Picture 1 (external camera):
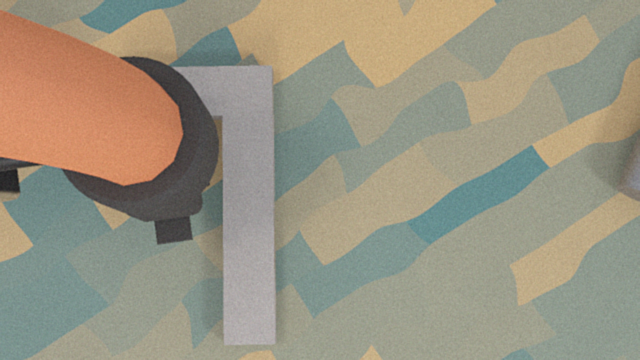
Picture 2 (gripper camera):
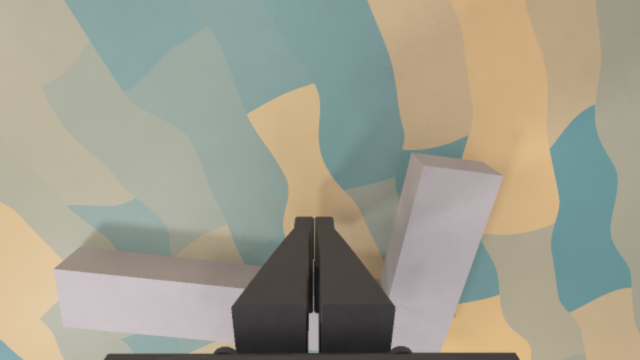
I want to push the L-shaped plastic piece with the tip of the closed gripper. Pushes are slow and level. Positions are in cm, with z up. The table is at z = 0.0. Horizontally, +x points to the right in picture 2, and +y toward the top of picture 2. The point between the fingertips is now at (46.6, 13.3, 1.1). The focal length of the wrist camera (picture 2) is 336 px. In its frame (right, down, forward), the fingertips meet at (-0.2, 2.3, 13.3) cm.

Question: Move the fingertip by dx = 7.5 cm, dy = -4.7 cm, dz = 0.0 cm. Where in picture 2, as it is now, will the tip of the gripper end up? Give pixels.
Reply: (483, 327)

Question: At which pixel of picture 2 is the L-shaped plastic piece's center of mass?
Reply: (306, 287)

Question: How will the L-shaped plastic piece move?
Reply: It slides, and turns clockwise by about 15° (seen from above).

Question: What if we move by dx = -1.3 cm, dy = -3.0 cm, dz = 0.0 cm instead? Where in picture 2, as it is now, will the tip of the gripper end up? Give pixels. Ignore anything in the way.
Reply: (284, 298)

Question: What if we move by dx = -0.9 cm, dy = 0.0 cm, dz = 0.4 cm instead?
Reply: (291, 242)

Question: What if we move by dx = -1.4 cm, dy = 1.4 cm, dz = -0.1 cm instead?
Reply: (277, 203)
